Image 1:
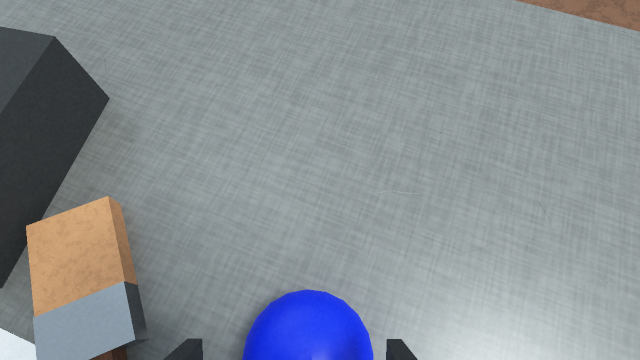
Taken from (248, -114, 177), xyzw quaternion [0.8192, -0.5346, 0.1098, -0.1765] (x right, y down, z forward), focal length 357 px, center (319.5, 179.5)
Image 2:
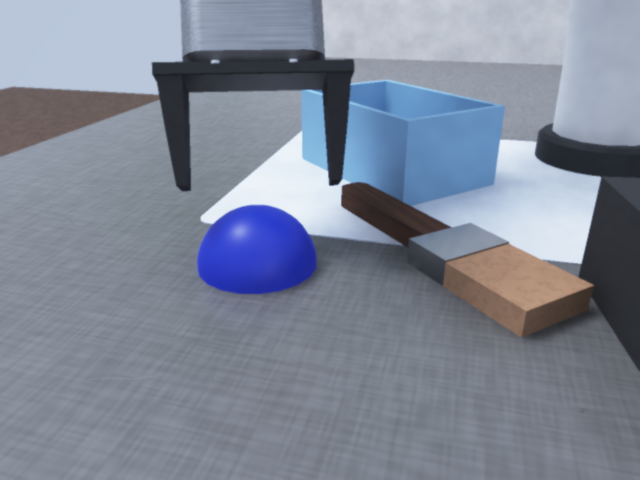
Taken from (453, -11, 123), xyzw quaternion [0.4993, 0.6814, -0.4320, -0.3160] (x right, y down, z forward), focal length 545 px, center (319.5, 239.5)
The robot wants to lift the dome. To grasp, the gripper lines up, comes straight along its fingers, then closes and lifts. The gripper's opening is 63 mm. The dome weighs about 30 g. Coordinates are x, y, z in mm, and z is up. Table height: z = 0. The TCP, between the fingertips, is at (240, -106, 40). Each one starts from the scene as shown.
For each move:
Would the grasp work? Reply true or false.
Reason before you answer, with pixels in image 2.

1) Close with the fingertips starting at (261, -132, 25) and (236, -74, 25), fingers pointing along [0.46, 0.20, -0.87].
Open fingertips: (190, 229) and (332, 223)
Their height above the table: 25 mm
Way in: clear.
The fingers overlap it by 8 mm from their tips.
They meet a corner or a slope.
That's too steep for friction to hold.
Answer: false

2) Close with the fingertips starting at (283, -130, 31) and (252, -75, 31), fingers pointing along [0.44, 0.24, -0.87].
Open fingertips: (166, 238) and (320, 225)
Their height above the table: 31 mm
Way in: clear.
Between the pads: nothing. They close 9 mm to the side of it.
Answer: false
